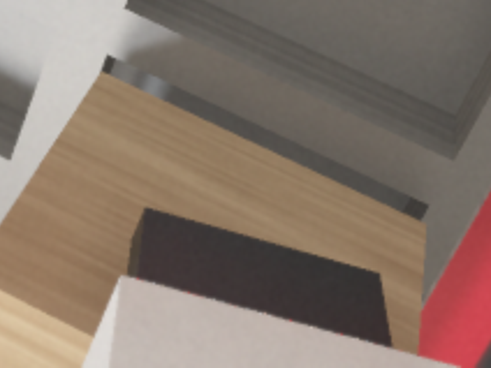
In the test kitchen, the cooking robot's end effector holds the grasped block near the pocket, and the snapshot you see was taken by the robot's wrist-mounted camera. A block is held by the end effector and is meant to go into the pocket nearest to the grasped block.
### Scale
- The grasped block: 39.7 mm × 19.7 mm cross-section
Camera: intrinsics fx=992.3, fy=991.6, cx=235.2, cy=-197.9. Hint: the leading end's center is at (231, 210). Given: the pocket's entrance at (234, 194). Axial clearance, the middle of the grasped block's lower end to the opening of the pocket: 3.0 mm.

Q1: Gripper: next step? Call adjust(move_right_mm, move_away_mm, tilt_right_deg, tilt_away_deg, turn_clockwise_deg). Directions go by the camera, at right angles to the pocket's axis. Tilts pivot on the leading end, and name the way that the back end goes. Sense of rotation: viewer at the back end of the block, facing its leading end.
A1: adjust(-0.2, 0.1, 0, 0, 0)
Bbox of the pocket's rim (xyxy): [57, 53, 429, 331]
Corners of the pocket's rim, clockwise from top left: (106, 53), (429, 205), (359, 331), (57, 184)
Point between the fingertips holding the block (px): (214, 335)
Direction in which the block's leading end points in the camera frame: [0.23, -0.28, 0.93]
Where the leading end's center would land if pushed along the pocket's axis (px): (236, 194)
